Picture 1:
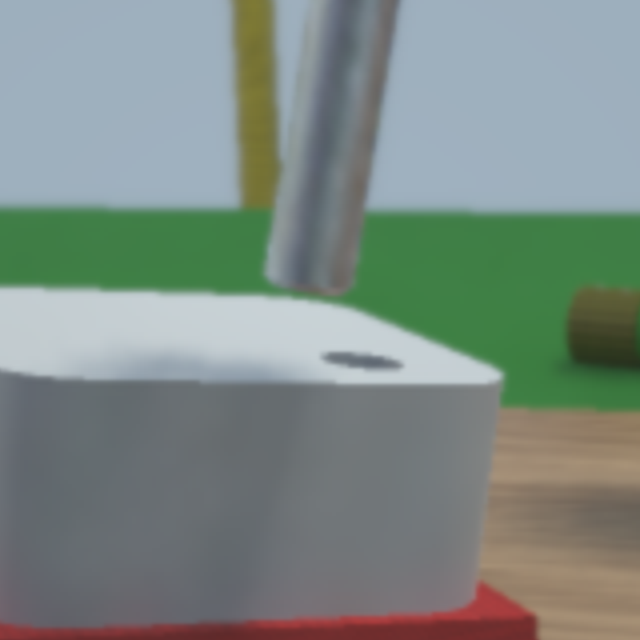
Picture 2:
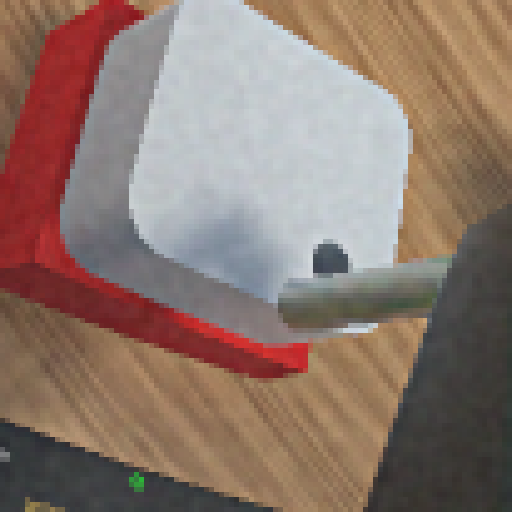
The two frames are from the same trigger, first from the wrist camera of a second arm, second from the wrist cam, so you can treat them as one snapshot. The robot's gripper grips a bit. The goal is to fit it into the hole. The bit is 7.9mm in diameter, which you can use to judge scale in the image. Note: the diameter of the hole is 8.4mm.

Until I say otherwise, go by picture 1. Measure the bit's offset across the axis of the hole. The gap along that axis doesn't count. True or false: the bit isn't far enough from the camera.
True
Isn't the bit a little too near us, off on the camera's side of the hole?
Yes
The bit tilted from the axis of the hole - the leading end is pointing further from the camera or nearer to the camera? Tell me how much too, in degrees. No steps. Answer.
nearer, 1 degree
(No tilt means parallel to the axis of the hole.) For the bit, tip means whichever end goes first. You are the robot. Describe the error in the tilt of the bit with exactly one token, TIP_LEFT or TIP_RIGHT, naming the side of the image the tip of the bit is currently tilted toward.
TIP_LEFT
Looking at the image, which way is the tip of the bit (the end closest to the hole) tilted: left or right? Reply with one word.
left
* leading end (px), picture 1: (307, 288)
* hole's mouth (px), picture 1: (362, 361)
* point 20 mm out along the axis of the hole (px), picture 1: (385, 156)
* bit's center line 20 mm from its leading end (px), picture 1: (344, 61)
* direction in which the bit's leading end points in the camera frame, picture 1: [-0.16, 0.97, 0.16]
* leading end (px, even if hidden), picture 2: (294, 306)
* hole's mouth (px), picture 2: (331, 265)
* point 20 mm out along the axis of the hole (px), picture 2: (415, 246)
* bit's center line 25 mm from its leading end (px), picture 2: (418, 289)
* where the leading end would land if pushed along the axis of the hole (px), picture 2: (258, 312)
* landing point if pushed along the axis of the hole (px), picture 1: (296, 388)
